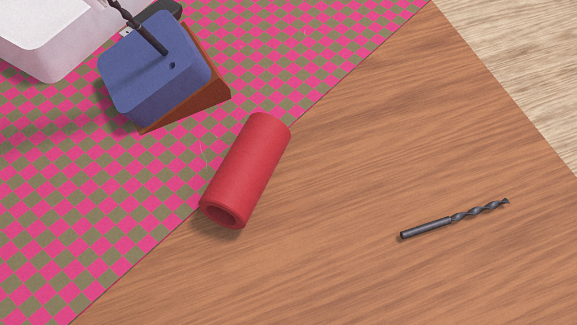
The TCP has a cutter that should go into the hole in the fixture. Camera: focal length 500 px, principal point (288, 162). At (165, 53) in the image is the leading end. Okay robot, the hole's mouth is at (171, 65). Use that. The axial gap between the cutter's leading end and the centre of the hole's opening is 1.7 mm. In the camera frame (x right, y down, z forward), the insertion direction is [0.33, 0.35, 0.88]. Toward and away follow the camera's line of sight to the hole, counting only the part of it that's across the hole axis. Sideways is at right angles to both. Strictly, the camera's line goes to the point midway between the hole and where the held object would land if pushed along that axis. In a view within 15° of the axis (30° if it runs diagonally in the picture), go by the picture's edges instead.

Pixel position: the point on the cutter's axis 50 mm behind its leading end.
(112, 2)
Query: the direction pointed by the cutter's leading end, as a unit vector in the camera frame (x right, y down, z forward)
[0.28, 0.29, 0.91]
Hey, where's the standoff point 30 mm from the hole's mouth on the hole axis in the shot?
(140, 35)
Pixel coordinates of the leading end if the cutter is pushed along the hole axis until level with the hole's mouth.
(167, 54)
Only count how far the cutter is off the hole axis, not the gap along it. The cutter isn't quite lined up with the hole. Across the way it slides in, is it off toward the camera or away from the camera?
away
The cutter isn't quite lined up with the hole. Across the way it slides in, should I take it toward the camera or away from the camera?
toward
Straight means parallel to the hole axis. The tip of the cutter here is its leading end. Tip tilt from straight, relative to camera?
5° away from the camera.
